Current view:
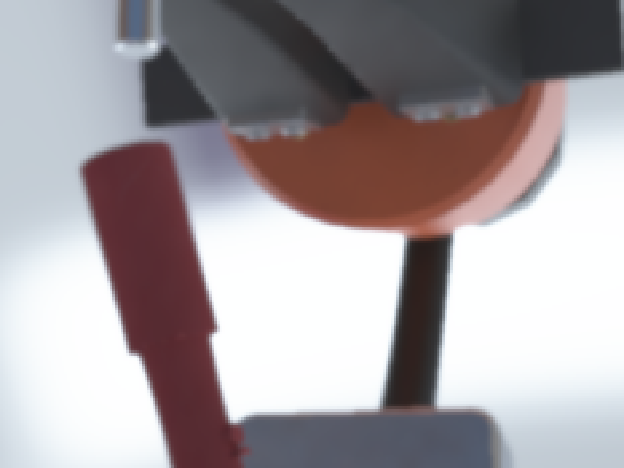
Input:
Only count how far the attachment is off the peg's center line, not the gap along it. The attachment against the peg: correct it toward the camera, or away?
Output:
toward the camera
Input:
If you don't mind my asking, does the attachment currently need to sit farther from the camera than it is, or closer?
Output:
closer
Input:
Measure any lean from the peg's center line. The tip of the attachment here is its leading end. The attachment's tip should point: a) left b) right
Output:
b
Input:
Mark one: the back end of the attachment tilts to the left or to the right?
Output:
right
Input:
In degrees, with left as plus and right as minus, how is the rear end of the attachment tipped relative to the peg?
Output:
-15°
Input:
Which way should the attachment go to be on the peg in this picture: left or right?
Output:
right
